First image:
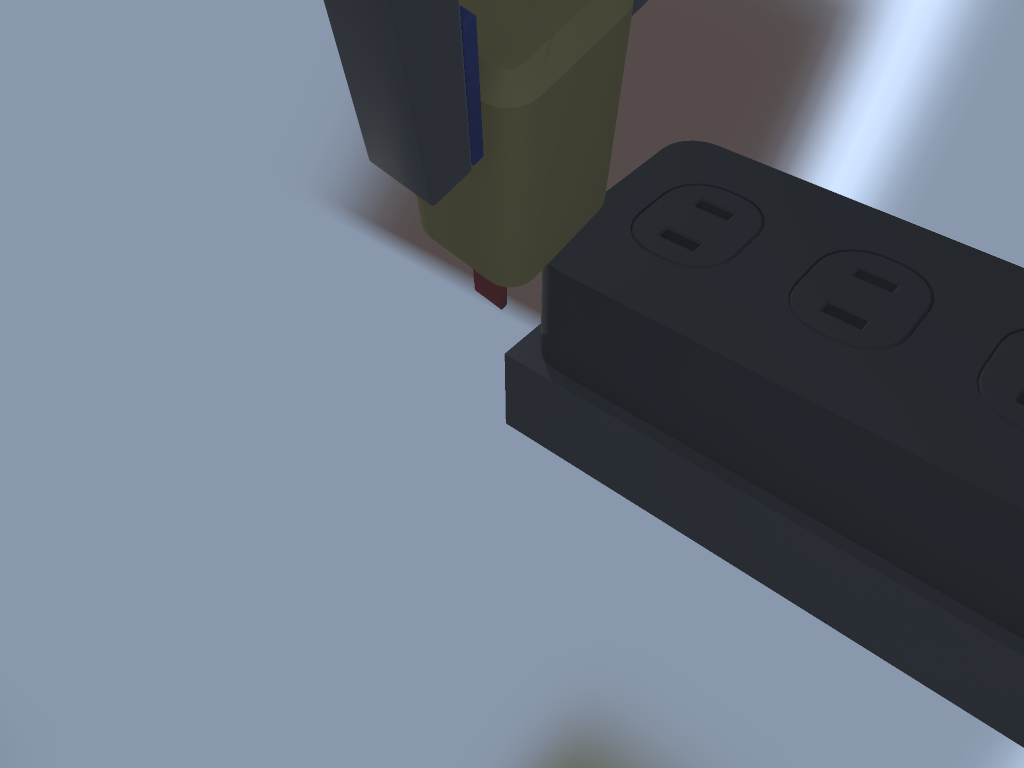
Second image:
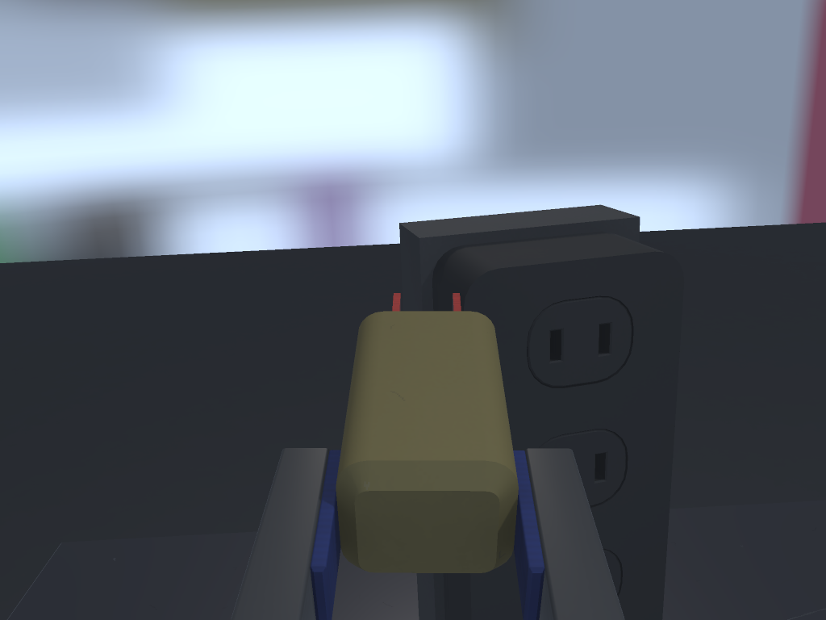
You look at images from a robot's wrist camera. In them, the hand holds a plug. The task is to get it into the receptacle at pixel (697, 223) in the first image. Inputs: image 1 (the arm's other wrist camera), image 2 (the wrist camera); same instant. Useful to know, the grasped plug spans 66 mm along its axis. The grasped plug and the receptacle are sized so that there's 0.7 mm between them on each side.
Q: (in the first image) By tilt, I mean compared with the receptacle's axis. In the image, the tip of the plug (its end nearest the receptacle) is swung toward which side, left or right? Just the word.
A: left
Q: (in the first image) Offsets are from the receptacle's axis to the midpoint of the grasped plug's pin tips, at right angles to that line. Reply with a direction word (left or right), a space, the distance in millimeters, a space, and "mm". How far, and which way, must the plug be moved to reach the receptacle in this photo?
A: right 33.7 mm
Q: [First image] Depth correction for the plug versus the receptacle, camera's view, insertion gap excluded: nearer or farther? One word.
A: farther
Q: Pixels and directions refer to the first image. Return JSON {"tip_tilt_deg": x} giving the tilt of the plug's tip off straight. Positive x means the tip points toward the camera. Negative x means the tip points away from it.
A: {"tip_tilt_deg": -20}
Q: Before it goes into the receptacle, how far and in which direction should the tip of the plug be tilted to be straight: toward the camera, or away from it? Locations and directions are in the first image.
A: 20° toward the camera
